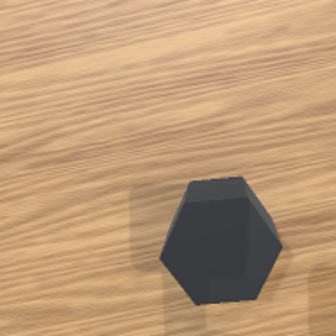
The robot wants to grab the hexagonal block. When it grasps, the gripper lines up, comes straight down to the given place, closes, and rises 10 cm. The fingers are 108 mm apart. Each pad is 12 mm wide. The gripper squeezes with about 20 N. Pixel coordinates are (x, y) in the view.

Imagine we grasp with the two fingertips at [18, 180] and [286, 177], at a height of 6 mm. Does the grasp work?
No
